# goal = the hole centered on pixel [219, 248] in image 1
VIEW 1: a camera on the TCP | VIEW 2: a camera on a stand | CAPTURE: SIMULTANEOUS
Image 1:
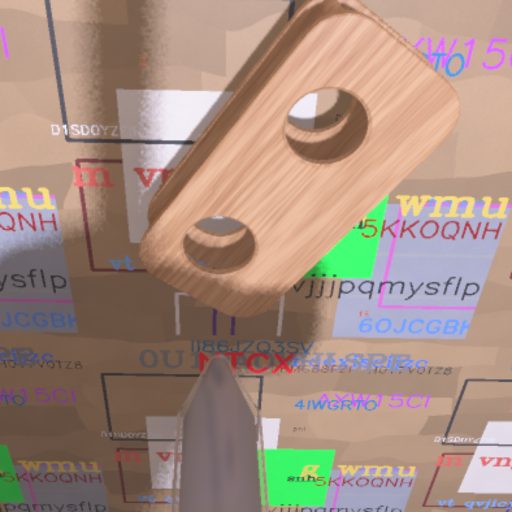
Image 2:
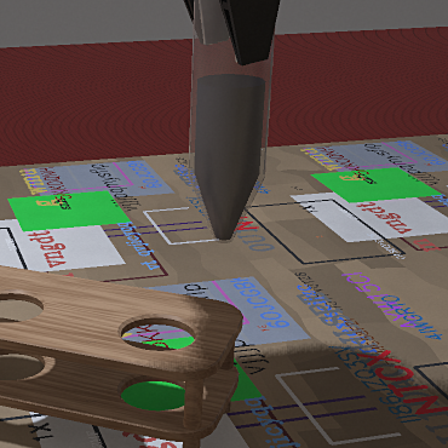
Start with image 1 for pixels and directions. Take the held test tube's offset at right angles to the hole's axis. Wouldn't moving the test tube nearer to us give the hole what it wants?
Yes

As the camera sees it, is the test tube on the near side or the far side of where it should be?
the far side

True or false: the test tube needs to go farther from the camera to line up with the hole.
False
